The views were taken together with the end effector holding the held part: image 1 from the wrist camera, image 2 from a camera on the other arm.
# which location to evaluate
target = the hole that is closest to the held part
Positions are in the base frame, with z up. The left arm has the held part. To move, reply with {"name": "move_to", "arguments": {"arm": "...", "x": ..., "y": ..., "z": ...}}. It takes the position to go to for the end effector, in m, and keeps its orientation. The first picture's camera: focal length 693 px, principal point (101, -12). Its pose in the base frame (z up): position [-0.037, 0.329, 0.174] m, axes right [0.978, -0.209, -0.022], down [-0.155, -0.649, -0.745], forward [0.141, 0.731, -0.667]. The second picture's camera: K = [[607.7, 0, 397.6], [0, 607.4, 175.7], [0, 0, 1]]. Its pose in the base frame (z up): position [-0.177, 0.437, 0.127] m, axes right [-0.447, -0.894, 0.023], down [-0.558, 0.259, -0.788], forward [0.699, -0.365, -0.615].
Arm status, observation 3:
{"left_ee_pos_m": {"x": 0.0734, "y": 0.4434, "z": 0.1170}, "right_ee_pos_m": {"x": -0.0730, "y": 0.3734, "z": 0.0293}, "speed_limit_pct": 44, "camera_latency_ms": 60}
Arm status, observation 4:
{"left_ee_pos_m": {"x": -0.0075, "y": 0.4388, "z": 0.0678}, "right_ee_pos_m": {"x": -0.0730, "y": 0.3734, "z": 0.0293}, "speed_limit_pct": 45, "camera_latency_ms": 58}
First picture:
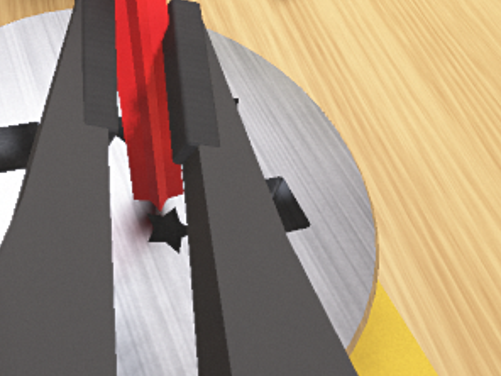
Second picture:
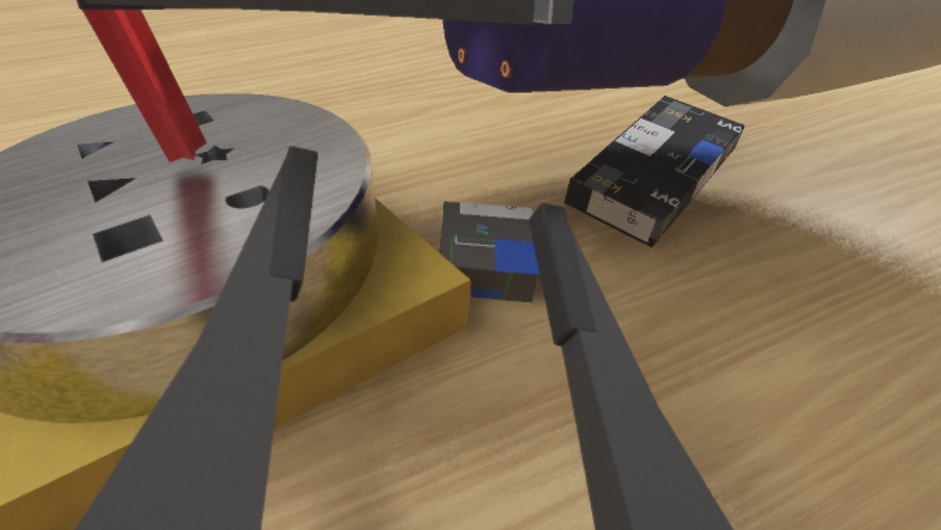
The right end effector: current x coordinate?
-0.0730 m
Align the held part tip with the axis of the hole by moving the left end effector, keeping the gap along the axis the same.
{"name": "move_to", "arguments": {"arm": "left", "x": -0.0059, "y": 0.4305, "z": 0.0677}}
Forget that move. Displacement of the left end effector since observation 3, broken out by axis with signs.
{"x": -0.0809, "y": -0.0046, "z": -0.0492}
